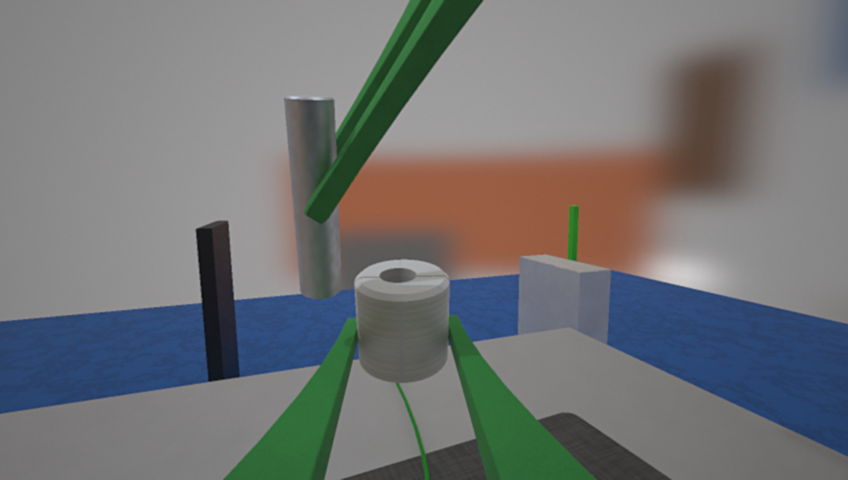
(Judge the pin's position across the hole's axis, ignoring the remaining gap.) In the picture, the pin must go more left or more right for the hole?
More right

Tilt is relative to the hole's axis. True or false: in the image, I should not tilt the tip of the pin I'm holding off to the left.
True

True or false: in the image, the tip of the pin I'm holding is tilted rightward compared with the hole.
False

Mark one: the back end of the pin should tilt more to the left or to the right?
left

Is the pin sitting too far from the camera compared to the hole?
No

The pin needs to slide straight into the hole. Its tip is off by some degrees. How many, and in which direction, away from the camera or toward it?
3 degrees, away from the camera.

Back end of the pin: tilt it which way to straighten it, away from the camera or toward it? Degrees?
Away from the camera, 3°

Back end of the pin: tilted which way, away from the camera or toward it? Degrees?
Toward the camera, 3°
